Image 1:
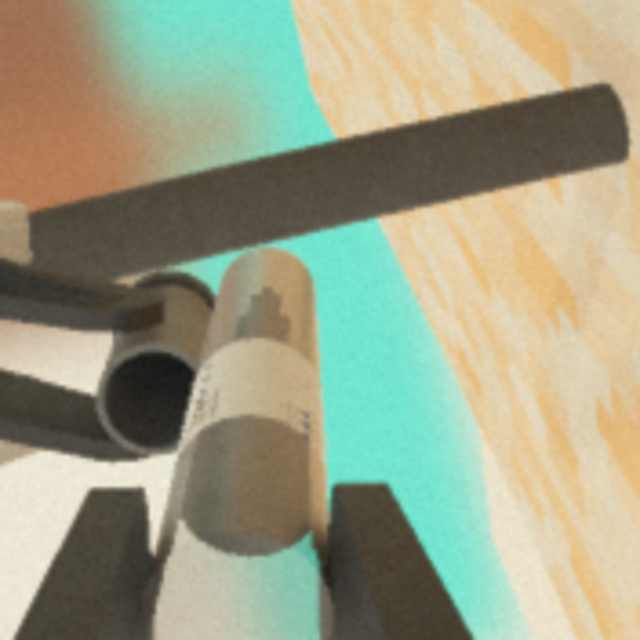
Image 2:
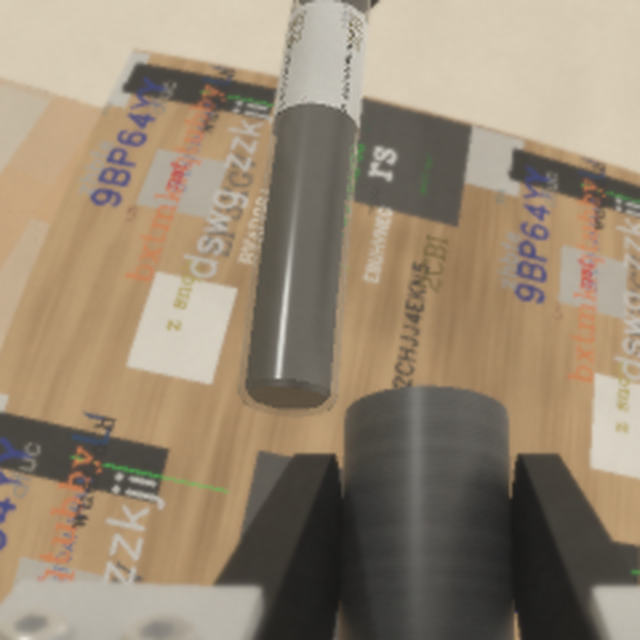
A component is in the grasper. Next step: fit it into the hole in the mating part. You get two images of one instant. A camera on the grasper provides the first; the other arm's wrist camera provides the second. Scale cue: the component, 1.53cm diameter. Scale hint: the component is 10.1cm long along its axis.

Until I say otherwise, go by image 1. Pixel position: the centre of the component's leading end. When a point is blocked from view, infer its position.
(267, 292)
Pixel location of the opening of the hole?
(154, 400)
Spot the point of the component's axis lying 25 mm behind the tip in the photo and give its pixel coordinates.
(263, 337)
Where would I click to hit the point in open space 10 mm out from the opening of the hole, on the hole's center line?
(151, 419)
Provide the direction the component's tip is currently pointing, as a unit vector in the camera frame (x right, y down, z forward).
[0.05, -0.40, 0.92]
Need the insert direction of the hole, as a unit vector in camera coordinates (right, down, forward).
[0.00, -0.37, 0.93]
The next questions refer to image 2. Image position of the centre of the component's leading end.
(286, 402)
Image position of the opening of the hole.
(426, 418)
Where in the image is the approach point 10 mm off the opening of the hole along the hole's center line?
(426, 346)
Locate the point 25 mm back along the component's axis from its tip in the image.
(300, 256)
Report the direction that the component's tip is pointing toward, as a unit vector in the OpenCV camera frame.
[-0.03, 0.96, -0.28]
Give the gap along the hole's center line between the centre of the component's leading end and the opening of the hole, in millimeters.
10.2 mm
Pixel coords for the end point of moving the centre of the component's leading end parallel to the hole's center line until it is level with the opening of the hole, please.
(282, 466)
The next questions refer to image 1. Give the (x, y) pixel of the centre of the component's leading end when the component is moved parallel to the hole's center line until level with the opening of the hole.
(265, 278)
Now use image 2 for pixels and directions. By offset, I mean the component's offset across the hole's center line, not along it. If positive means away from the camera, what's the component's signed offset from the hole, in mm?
+21.2 mm
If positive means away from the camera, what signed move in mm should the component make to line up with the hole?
-21.2 mm
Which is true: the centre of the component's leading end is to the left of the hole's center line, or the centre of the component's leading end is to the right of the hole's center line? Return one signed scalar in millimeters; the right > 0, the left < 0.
-19.1
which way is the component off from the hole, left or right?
left
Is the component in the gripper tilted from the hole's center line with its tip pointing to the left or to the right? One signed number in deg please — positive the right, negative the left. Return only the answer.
-2
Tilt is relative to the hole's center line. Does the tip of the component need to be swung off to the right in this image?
Yes.
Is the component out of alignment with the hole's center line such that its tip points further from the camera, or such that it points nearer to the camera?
Further
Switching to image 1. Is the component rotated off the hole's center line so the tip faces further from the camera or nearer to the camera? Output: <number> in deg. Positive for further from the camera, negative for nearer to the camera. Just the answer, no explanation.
-2
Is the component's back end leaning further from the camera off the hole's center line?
Yes
